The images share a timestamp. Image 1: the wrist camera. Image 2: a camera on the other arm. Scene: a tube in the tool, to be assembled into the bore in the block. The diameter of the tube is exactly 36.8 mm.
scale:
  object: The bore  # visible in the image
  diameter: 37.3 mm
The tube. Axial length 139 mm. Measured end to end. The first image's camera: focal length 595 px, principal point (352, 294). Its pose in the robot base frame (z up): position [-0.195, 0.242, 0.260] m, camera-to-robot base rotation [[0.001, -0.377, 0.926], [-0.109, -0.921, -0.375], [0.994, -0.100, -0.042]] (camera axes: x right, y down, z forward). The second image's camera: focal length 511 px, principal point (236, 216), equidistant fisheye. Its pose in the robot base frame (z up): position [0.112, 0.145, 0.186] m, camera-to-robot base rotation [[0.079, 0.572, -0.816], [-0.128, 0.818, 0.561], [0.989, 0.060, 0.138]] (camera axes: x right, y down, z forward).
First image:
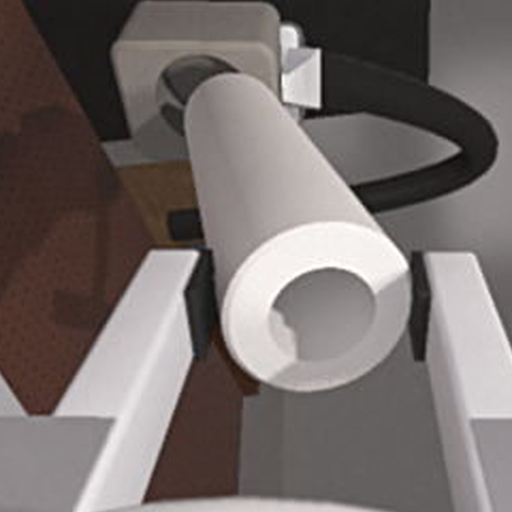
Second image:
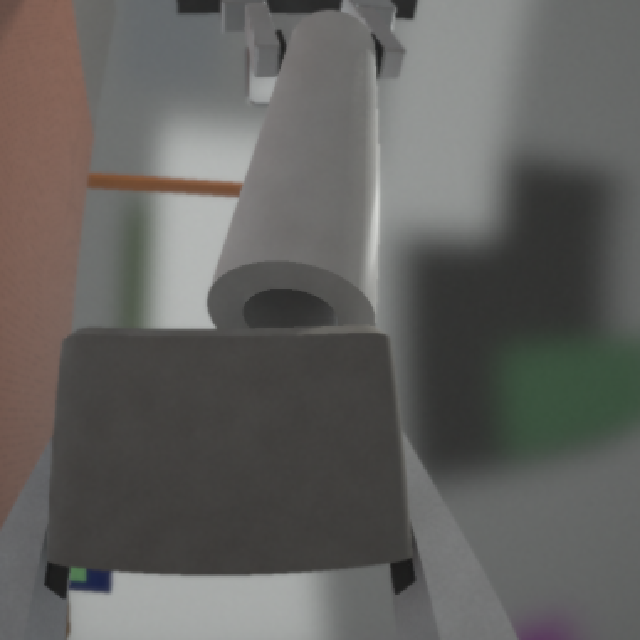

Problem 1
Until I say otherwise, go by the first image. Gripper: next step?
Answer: Swing the tube's back end 8° to the left and 18° further from the camera, pivoting on its leading end. Shift the tube 12.0 mm to the left. Then slide it straight in.
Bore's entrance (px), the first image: (205, 102)
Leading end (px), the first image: (234, 124)
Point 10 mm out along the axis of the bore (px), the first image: (202, 115)
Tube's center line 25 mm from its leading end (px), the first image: (243, 142)
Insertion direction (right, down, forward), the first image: [-0.05, -0.71, 0.70]
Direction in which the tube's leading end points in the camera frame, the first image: [-0.28, -0.49, 0.82]
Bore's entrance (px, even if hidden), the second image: (237, 366)
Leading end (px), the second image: (289, 319)
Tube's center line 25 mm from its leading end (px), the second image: (304, 237)
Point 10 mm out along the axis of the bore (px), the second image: (236, 322)
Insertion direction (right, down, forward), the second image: [0.02, 0.85, -0.53]
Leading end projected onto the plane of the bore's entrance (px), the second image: (292, 360)
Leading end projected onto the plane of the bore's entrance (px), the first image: (236, 112)
